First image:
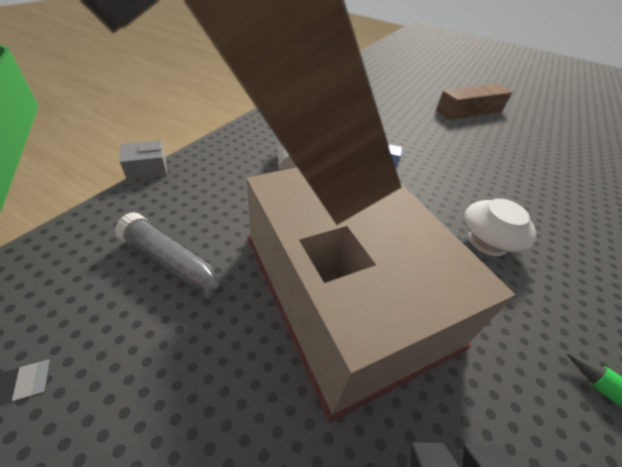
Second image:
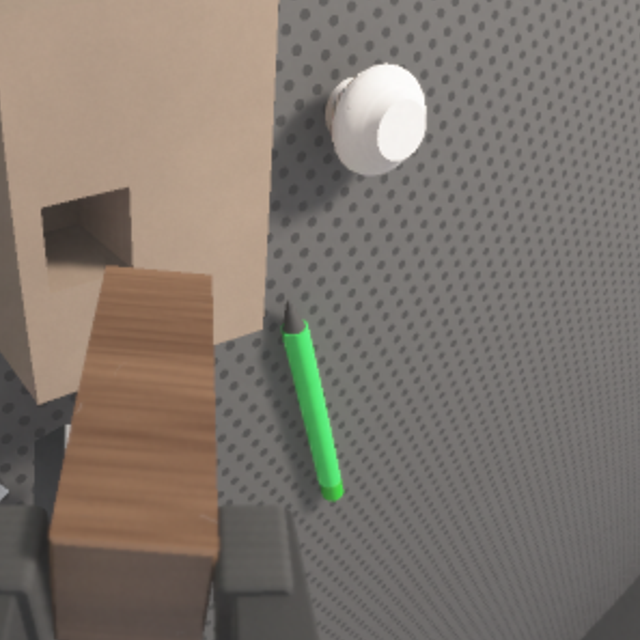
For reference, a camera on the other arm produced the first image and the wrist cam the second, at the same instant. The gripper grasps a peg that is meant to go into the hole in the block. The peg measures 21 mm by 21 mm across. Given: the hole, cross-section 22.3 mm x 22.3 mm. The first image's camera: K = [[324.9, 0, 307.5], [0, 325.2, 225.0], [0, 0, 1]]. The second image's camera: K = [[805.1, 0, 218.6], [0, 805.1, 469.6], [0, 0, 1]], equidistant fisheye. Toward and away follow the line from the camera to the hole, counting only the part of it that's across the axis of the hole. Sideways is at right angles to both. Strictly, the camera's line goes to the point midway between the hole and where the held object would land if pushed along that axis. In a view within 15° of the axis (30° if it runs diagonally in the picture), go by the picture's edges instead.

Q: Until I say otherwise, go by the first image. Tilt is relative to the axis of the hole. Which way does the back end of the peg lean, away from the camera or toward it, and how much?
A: Toward the camera, 20 degrees.
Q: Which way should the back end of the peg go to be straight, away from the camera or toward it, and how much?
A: Away from the camera, 20 degrees.
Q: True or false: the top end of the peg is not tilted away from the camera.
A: True
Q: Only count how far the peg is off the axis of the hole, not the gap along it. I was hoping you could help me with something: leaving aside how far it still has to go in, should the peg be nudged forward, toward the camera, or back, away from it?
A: back
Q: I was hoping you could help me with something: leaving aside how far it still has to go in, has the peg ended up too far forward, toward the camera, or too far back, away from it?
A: forward
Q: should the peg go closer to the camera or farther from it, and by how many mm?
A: farther from the camera, 2.8 mm
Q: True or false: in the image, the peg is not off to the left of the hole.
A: True
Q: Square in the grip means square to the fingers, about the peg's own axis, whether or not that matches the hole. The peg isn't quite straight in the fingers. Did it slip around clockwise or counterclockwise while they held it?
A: It slipped around clockwise, 6 degrees.
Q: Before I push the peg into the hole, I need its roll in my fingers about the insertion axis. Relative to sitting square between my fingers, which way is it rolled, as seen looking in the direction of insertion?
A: Clockwise
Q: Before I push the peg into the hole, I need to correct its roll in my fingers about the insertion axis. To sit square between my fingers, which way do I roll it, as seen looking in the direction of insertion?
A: Counterclockwise
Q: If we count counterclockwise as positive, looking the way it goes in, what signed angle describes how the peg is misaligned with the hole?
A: -6°
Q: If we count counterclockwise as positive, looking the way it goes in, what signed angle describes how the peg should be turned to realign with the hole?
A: 6°
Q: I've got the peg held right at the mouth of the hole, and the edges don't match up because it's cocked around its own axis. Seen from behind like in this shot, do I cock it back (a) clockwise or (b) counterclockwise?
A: b
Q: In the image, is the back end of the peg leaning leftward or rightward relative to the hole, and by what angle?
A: Leftward, 25°
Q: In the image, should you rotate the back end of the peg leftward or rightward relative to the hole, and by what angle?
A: Rightward, 25°
